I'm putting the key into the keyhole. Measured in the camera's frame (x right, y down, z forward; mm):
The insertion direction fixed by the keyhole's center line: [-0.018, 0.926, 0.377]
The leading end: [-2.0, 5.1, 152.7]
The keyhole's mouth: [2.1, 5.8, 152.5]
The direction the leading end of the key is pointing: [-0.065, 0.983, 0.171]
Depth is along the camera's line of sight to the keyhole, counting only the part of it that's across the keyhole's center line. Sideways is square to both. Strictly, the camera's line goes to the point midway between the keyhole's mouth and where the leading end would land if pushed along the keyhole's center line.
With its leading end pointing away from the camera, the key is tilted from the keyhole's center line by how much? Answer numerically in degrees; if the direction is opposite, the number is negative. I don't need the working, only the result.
-12.3

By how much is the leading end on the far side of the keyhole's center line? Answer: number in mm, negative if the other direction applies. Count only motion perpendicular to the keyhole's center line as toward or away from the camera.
0.4

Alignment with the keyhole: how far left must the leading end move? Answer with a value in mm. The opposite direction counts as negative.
-4.2

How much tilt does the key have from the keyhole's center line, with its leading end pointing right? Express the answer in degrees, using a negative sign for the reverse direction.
-2.6
